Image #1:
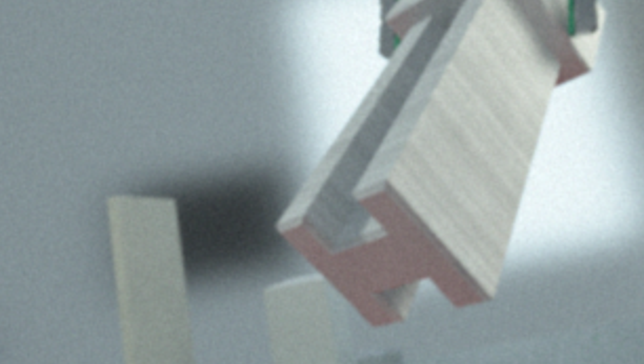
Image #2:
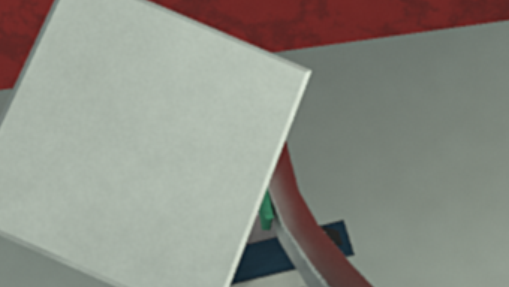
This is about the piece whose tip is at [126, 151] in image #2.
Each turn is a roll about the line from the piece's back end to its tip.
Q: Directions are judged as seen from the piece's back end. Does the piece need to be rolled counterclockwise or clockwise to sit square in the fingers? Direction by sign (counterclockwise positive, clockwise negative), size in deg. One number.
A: 22
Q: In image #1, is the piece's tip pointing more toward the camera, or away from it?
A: toward
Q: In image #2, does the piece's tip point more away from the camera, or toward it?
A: away
